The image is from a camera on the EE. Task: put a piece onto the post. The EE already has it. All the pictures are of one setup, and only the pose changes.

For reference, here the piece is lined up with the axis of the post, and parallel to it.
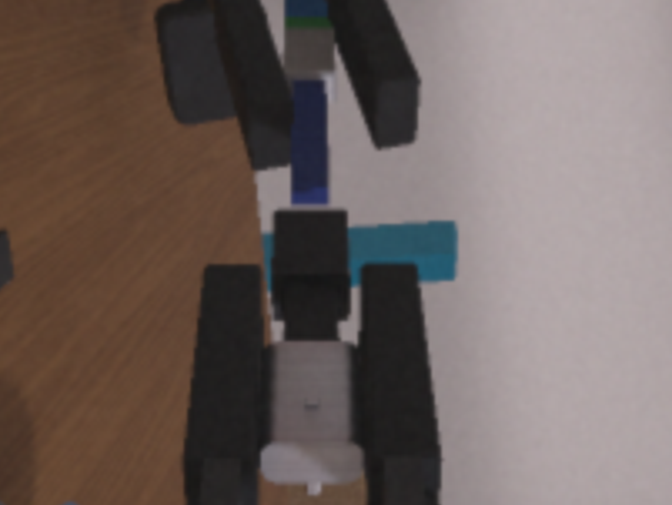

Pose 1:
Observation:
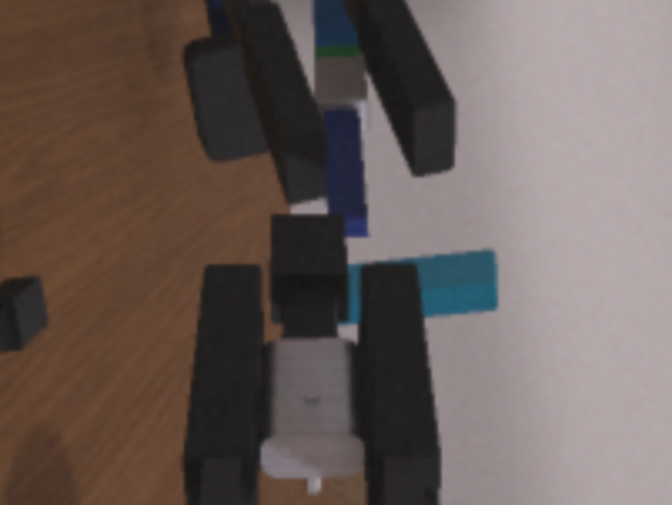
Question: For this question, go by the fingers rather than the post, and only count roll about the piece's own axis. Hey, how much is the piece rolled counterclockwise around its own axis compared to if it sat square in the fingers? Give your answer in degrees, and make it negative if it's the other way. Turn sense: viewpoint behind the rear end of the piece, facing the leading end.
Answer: 0
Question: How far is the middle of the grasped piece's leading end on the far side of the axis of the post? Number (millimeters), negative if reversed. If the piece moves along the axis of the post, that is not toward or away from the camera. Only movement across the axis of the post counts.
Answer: 0
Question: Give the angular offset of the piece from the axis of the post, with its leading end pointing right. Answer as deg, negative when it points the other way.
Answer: -1
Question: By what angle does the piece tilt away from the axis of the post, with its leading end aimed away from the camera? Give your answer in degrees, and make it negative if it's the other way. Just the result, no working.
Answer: +1
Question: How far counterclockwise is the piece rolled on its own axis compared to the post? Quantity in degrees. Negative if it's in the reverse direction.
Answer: -3

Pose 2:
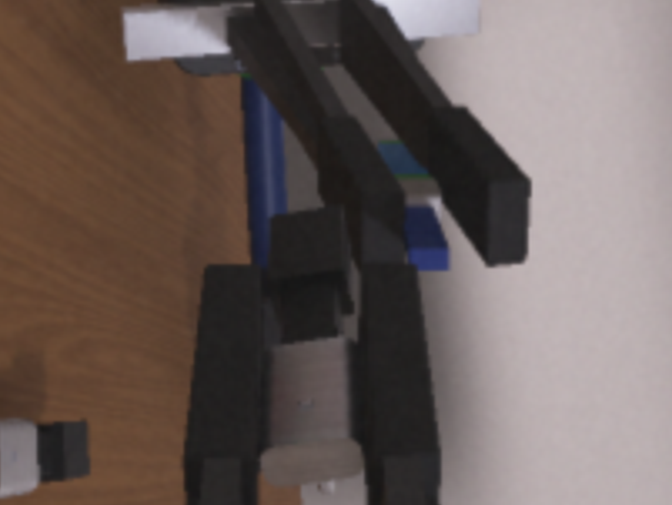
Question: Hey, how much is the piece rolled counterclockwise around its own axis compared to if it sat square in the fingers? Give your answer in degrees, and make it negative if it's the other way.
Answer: +10
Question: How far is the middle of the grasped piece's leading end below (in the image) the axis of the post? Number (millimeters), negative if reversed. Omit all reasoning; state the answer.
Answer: -6
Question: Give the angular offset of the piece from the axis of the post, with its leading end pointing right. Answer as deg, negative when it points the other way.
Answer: -1
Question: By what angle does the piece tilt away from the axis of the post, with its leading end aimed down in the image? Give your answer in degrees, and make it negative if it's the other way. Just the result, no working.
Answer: -23
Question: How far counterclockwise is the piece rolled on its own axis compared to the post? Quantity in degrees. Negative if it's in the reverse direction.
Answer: +10

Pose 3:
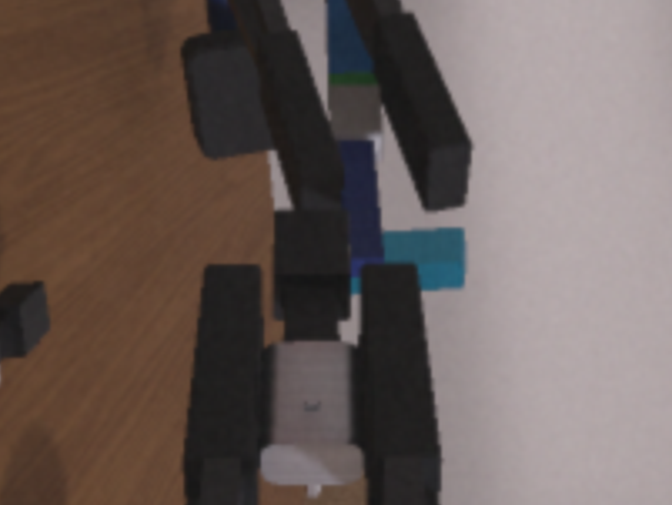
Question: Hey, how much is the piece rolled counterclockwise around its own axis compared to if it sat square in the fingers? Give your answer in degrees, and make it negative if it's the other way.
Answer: 0
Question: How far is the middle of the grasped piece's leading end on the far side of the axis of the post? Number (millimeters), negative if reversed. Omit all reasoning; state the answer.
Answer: -9
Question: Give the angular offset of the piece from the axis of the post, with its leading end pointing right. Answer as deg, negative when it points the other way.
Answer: 0
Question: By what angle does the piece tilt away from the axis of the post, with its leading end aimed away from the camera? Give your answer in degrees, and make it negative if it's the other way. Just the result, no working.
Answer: 0
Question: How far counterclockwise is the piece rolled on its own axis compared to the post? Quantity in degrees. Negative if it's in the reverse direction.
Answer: 0

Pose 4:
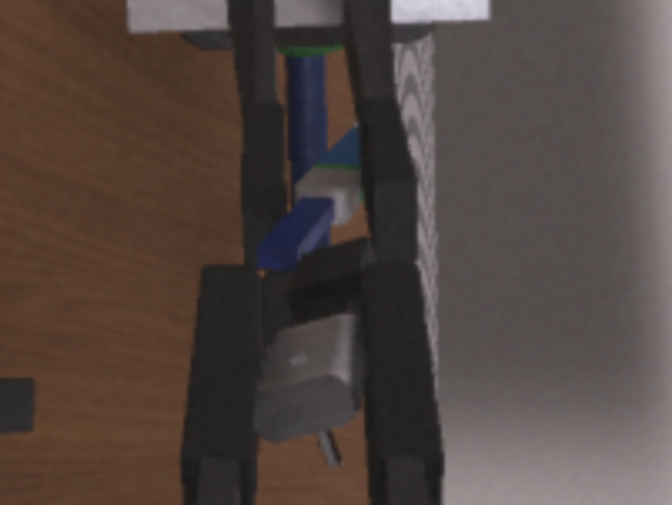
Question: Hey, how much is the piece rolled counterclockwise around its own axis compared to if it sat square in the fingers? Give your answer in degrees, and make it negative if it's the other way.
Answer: +18
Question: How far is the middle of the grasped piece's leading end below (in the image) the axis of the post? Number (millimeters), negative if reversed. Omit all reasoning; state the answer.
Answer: +1
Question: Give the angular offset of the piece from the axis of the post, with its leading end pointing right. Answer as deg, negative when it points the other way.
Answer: -4
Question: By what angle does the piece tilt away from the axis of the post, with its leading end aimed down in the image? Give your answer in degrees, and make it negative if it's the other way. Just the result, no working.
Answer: -4
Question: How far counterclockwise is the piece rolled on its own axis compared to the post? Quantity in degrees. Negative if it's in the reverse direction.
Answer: +20

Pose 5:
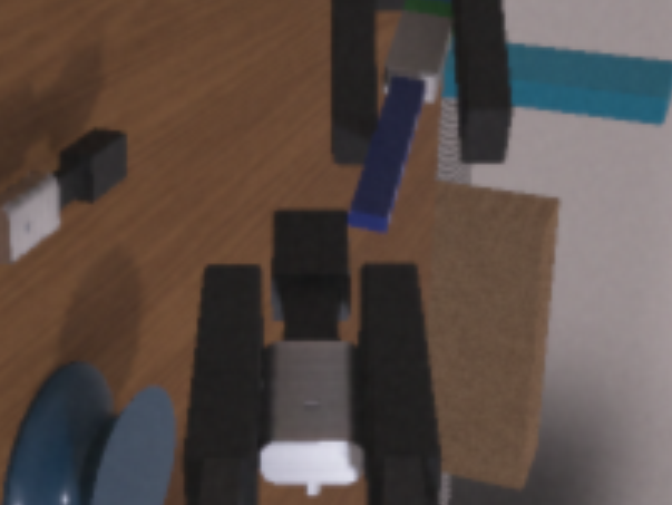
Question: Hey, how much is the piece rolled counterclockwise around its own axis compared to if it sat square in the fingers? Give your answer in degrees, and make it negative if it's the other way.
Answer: 0
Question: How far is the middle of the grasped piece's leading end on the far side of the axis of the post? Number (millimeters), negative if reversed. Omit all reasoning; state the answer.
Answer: -3
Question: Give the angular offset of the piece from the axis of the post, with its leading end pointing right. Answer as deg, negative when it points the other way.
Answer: -12
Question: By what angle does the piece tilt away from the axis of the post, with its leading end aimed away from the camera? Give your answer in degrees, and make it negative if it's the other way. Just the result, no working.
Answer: +13
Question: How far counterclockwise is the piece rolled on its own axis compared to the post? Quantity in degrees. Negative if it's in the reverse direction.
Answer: +3

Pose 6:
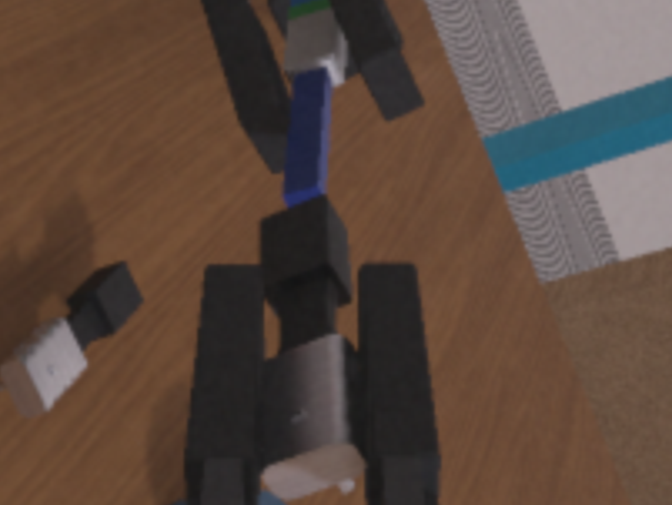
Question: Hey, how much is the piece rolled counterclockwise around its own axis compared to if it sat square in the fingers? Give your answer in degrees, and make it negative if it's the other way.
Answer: +26
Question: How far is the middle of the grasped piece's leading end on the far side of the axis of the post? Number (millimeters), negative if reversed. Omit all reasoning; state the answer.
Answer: -5
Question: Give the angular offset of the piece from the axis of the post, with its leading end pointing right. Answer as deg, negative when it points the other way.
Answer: -4
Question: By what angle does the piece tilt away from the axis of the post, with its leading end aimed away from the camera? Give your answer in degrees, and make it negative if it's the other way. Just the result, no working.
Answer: +2
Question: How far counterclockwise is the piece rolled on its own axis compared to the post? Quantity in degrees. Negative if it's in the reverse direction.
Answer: +5

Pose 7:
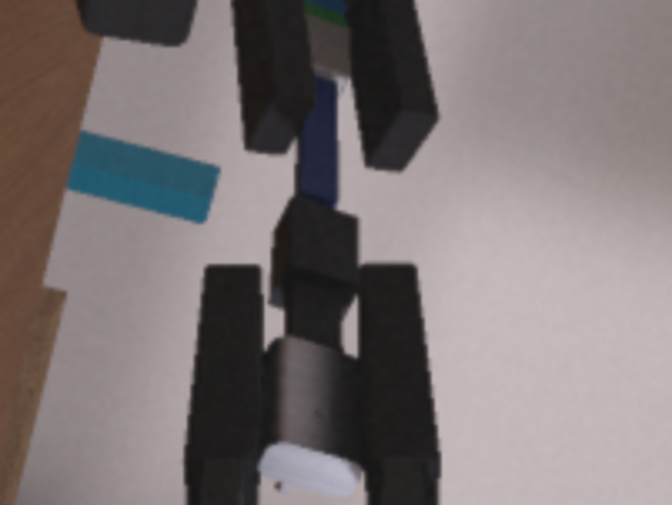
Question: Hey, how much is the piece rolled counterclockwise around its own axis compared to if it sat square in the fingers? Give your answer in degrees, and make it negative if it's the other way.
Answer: -22
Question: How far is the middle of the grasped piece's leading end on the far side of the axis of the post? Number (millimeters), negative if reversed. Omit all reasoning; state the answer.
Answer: 0
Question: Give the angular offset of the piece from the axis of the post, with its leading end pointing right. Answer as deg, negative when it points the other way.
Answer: 0
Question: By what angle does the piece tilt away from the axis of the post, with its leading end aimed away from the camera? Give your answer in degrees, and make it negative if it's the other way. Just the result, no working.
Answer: 0
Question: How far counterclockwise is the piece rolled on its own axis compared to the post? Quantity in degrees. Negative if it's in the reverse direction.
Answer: 0
